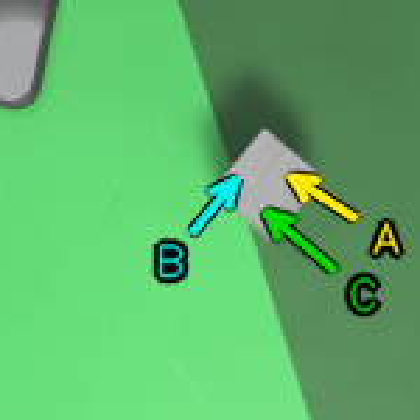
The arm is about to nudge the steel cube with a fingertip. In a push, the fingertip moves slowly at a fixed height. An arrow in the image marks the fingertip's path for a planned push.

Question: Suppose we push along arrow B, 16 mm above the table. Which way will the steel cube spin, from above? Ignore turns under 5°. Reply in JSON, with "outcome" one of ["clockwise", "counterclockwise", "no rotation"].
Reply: {"outcome": "clockwise"}
